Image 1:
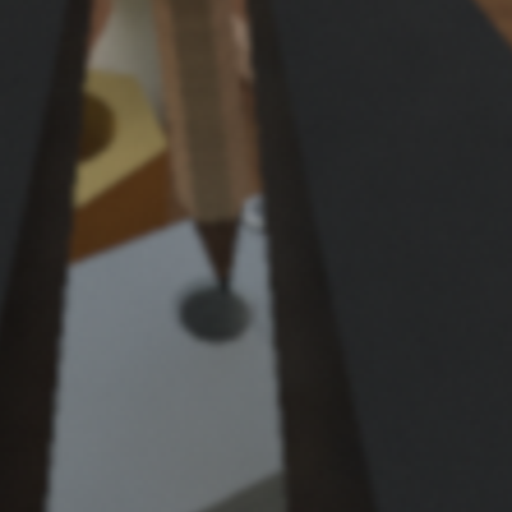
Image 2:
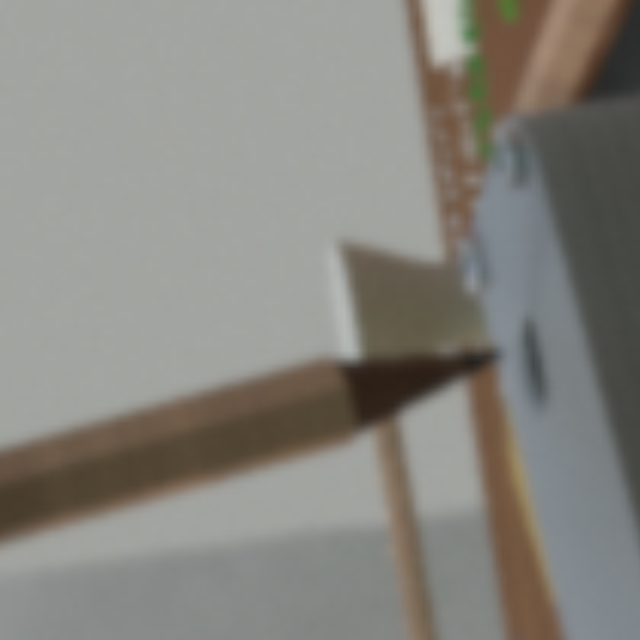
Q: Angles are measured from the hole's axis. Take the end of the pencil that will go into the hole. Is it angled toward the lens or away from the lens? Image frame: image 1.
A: Away from the lens

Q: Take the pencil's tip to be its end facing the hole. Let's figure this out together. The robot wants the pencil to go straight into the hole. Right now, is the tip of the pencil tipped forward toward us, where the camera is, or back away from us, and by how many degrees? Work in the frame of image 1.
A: Back away from us, 6 degrees.

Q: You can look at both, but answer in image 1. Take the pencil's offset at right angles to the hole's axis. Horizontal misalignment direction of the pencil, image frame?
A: right

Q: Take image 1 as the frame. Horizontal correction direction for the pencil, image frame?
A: left

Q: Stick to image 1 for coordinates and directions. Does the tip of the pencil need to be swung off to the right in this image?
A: No.
